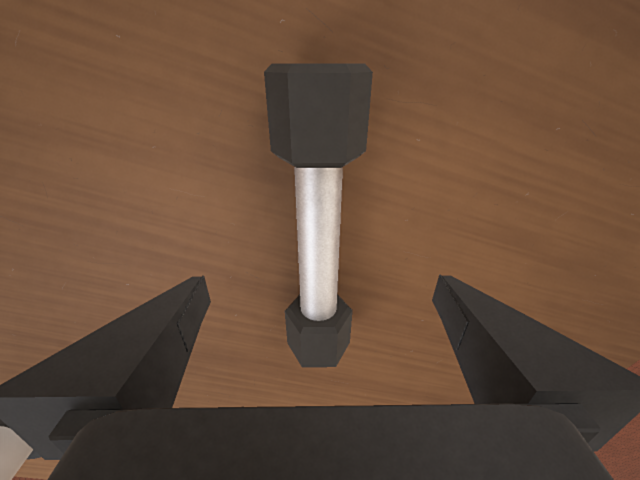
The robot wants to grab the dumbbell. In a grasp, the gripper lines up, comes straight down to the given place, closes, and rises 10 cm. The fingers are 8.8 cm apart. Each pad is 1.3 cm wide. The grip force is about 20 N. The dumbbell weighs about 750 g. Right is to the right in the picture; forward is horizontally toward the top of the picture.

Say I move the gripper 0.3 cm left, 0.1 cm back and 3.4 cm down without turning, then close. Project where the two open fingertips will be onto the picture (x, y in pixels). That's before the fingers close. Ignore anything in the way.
(225, 244) and (404, 243)

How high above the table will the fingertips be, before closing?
4.1 cm

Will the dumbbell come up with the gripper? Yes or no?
No

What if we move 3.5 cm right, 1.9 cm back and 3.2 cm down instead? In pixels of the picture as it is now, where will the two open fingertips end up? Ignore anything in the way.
(303, 275) and (472, 274)

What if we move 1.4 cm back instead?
(214, 315) and (428, 313)

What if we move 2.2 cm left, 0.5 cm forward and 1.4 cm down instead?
(163, 258) and (374, 258)
